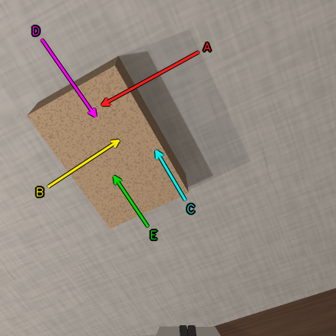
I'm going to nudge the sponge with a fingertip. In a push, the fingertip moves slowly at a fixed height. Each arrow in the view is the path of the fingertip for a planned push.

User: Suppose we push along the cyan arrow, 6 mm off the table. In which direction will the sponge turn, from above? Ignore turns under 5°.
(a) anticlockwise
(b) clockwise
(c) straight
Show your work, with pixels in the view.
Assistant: The push goes from (184, 199) to (156, 151).
In the view, it goes mostly up.
The center of mass is at (113, 147). Projected to the push's height, it's at (114, 143).
The push's line passes right of the center of mass.
Pushing up, right of the center of mass, turns it counterclockwise.
Answer: a
